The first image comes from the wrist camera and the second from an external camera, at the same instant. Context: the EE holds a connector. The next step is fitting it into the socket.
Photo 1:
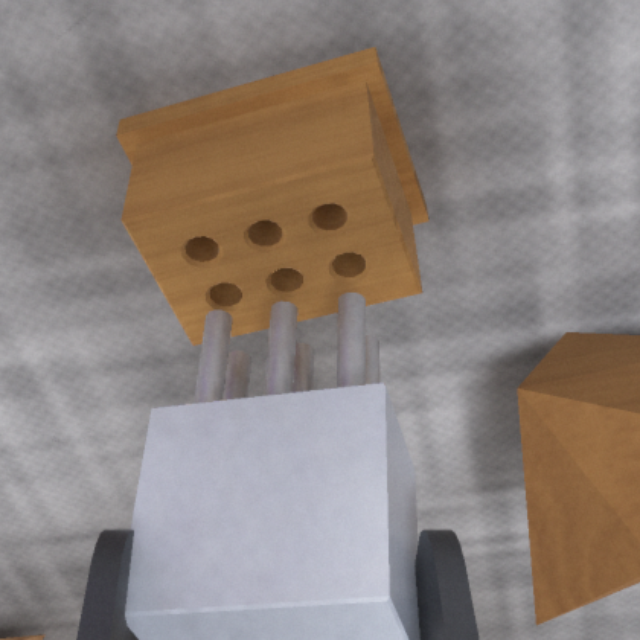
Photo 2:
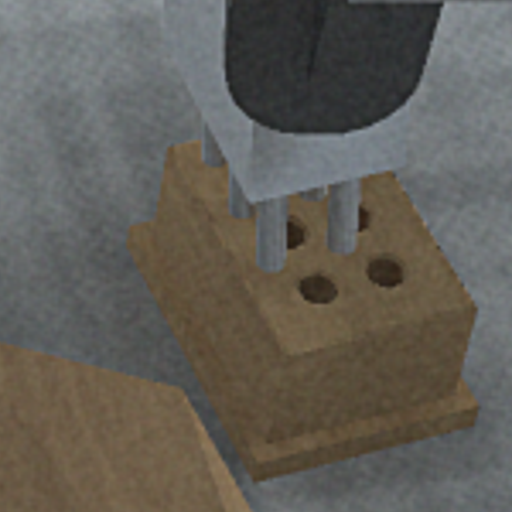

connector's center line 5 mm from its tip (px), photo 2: (278, 167)
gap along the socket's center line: 6.2 mm
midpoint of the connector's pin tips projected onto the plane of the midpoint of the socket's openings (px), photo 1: (293, 294)
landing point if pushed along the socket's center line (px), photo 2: (269, 236)
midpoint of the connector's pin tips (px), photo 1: (293, 330)
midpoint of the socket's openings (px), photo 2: (319, 223)
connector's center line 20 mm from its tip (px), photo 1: (284, 483)
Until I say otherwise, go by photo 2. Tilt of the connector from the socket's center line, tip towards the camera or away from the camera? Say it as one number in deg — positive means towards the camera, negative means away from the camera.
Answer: +1.2
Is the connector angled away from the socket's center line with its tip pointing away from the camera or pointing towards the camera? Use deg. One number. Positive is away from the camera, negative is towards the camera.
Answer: -1.2
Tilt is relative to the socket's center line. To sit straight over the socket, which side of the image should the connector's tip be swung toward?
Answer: Left
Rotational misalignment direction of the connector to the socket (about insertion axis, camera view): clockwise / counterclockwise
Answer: clockwise
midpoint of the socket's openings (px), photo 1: (276, 259)
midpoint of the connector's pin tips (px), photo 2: (277, 199)
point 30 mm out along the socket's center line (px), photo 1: (272, 470)
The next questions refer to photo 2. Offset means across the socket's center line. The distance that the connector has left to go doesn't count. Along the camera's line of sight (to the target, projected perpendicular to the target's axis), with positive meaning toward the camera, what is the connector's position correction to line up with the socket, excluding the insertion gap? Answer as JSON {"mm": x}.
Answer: {"mm": -3.6}
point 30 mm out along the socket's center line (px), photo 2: (360, 36)
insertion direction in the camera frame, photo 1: [0.01, -0.62, 0.78]
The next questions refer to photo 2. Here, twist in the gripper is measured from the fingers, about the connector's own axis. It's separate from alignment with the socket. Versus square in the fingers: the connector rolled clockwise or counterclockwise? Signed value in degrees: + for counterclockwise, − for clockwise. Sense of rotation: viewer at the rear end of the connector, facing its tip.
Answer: +15.5
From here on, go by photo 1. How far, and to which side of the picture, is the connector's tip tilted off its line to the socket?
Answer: 2.8° to the right
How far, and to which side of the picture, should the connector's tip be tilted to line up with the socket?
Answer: 2.8° to the left
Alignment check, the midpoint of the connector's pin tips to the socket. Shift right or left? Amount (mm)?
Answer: 2.1 mm left
